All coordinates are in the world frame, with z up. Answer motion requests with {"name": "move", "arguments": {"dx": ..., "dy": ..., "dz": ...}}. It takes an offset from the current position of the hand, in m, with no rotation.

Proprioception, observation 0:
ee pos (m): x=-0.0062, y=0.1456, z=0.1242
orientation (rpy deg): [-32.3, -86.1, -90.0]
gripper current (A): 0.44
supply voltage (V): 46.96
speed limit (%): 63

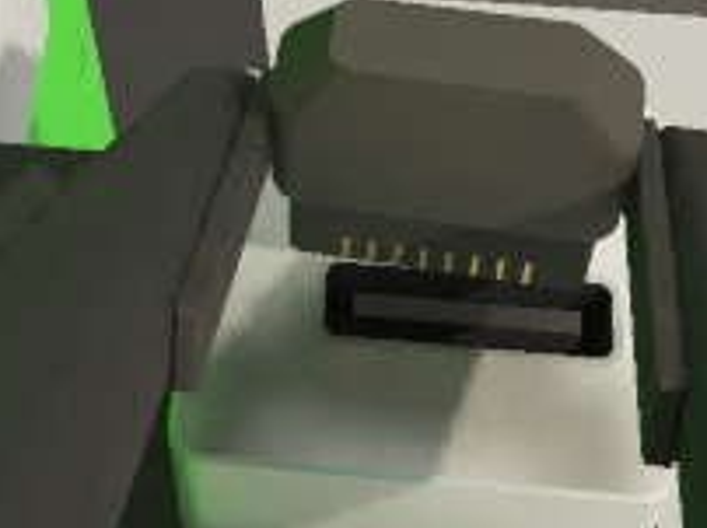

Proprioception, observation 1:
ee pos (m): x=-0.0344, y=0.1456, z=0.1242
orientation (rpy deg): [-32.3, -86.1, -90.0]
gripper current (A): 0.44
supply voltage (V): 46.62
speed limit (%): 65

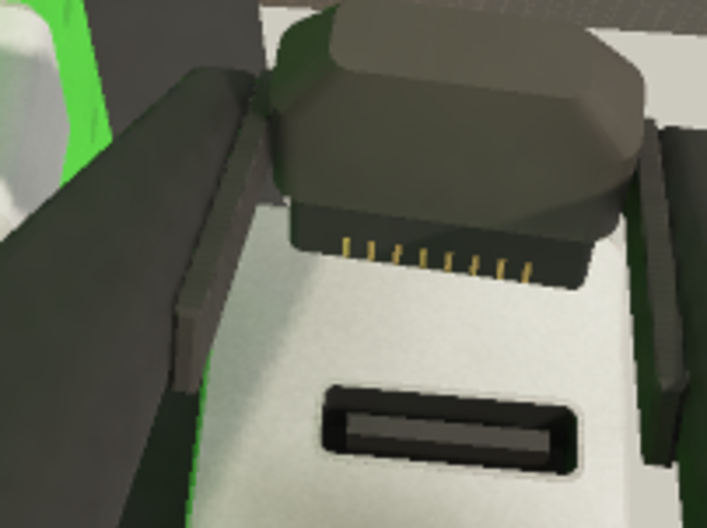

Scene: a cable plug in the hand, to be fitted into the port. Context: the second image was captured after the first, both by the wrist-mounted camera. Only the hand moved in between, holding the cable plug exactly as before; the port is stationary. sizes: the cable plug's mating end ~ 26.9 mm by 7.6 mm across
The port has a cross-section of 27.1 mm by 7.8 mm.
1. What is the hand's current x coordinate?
-0.0344

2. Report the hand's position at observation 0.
x=-0.0062, y=0.1456, z=0.1242

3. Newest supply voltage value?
46.62 V
